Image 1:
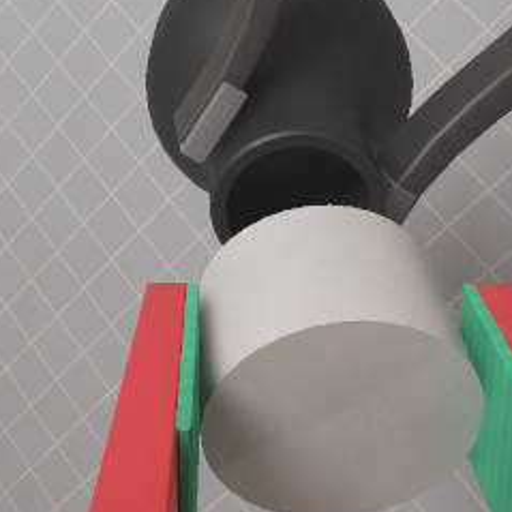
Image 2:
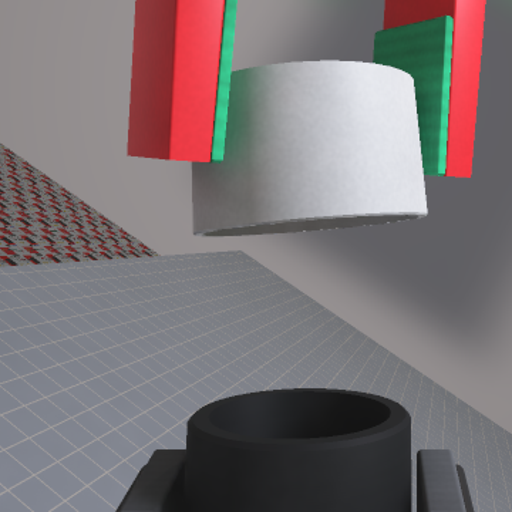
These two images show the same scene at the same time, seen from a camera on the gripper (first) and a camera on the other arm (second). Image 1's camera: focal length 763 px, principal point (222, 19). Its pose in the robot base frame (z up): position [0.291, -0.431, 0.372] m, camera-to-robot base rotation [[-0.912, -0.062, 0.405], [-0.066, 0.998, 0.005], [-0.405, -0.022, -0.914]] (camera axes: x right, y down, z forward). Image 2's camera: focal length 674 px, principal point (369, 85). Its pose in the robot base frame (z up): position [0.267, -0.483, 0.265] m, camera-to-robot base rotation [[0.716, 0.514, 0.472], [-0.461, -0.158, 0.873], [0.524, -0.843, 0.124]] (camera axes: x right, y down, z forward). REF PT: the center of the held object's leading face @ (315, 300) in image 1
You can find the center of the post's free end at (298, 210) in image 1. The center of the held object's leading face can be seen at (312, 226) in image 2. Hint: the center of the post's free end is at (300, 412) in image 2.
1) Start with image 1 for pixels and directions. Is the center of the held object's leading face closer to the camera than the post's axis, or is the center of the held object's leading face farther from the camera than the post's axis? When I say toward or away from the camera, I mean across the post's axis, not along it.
closer
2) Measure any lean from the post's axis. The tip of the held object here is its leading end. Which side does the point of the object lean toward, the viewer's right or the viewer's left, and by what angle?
The viewer's left, 2°
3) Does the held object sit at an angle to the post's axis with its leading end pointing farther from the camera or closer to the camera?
closer
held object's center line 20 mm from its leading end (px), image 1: (339, 410)
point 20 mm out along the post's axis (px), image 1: (309, 278)
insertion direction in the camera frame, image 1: [0.00, -0.35, 0.94]
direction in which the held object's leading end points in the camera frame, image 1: [-0.05, -0.41, 0.91]
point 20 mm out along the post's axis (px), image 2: (303, 280)
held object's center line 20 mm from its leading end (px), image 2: (304, 106)
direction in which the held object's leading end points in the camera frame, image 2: [0.09, 0.97, -0.24]
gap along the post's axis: 2.9 cm
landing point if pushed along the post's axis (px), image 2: (309, 415)
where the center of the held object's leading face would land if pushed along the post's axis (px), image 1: (298, 198)
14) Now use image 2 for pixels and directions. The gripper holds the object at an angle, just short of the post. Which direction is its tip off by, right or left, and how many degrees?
Right, 5 degrees
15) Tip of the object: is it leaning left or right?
Right.
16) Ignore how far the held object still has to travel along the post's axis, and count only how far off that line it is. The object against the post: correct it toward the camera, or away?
away
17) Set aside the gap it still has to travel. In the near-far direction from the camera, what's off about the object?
It's too near the camera.
